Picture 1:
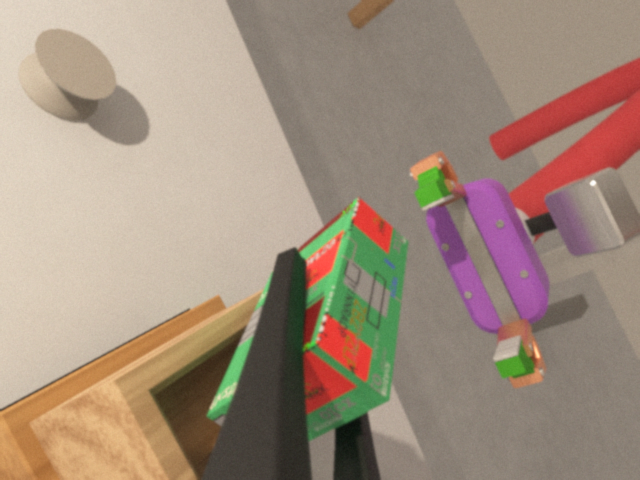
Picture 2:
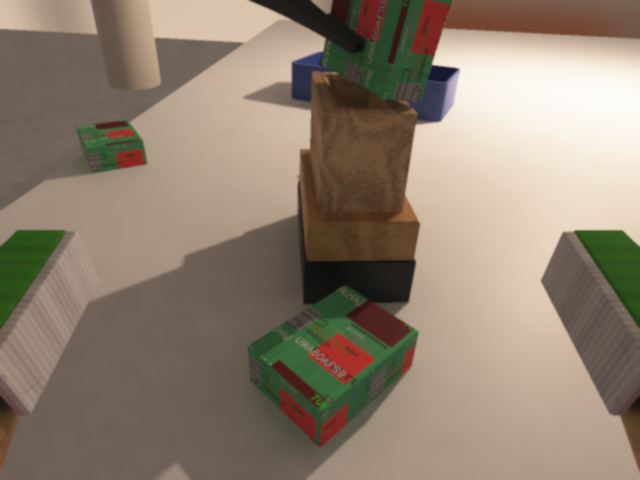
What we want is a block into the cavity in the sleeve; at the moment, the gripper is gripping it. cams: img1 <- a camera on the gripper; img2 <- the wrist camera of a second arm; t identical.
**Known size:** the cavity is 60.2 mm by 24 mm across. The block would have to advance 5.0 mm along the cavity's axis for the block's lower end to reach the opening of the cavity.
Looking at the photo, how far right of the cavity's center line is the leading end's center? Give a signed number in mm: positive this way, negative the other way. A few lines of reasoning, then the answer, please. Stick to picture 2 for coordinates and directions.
Leading end at (367, 81), cavity at (357, 89)
Gap along the axis ≈ 5.0 mm
Pushed straight in, it lands at (366, 92)
Its miss has a component of 9.0 px right
Scale that way ≈ 2.05 px/mm
Offset = 9.0 / 2.05 = 4.4 mm
So: 4.4

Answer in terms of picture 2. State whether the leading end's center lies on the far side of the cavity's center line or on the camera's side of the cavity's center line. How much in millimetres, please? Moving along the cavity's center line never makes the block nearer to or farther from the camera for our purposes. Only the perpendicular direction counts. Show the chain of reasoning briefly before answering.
Picture 2: leading end at (367, 81), cavity at (357, 89)
Picture 1: leading end at (271, 353), cavity at (257, 376)
Let g be the gap along the axis, d the offset away from picture 2's camera, and s the offset to the right in picture 2
s ≈ 4.4 mm
In picture 2 it looks 4.0 mm out along the axis: 0.97 g + 0.24 d = 4.0
In picture 1 it looks 5.9 mm out along the axis: 0.69 g - 0.72 d - 0.04 s = 5.9
Solving: g = 5.0 mm, d = -3.6 mm
So: Camera's side, 3.6 mm

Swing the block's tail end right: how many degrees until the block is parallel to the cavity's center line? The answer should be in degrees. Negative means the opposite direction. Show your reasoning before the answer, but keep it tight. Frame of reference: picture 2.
Leading end at (367, 81)
30 mm back along its center line: (383, 13)
If it were straight, that would be at (373, 11)
The difference has a component of 10.4 px right
At about 2.26 px/mm, that's 10.4 / 2.26 = 4.6 mm
Its tail end leans asin(4.6 / 30) = 9° that way, so its leading end points left
So: -9

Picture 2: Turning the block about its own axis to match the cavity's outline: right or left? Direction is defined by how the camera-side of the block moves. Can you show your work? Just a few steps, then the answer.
Across its leading end, its midline runs from (350, 80) to (383, 82)
Matched to the cavity, that would run from (347, 78) to (386, 85)
So it's rolled about 24° right
So: Left
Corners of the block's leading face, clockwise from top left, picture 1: (272, 272), (316, 307), (270, 458), (207, 416)
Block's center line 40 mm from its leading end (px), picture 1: (366, 286)
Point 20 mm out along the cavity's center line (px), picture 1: (306, 356)
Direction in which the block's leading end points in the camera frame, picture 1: [-0.64, 0.53, 0.55]
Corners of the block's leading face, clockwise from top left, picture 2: (322, 64), (353, 67), (419, 101), (384, 99)
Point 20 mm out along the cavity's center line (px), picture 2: (360, 46)
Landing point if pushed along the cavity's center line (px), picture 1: (260, 357)

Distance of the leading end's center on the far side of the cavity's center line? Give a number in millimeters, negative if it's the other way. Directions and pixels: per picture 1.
3.5

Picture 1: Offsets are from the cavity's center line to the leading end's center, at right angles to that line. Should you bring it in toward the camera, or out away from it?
In toward the camera
